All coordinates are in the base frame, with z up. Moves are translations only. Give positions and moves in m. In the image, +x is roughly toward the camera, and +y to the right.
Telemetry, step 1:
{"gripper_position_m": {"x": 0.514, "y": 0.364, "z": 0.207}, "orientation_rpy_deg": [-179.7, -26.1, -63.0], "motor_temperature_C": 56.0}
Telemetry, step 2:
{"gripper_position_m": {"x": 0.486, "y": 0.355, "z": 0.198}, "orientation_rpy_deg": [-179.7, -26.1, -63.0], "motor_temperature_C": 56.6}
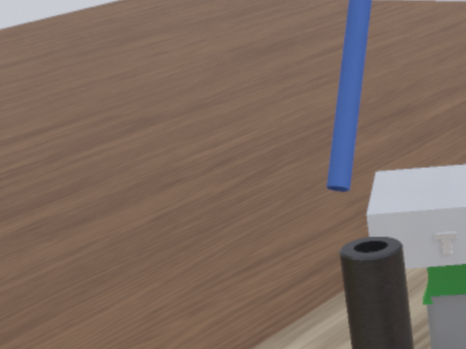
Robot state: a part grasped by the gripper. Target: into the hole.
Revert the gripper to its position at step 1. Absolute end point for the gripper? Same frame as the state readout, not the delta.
{"x": 0.514, "y": 0.364, "z": 0.207}
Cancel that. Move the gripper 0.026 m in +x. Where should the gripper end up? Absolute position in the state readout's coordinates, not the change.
{"x": 0.512, "y": 0.355, "z": 0.198}
